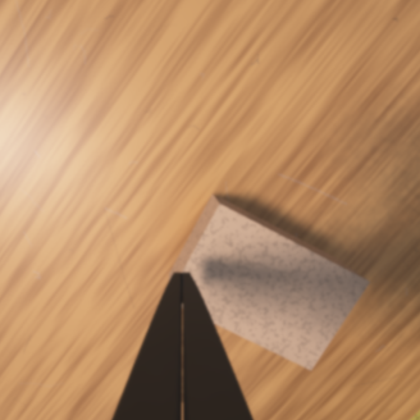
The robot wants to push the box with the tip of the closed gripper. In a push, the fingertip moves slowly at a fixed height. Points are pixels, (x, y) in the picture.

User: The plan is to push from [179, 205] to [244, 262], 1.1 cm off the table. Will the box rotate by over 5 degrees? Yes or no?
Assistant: No
